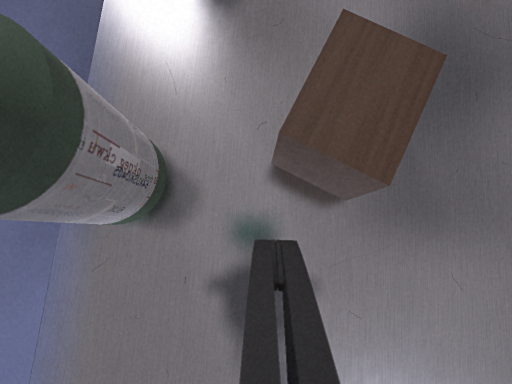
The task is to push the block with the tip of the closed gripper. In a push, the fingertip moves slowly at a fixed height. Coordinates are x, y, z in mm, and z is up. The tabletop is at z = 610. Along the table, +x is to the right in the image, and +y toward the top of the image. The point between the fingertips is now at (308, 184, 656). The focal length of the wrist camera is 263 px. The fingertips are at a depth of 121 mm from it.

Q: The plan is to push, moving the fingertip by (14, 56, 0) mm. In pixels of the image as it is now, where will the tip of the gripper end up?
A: (303, 126)

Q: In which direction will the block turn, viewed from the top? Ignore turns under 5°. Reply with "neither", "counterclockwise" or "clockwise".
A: clockwise
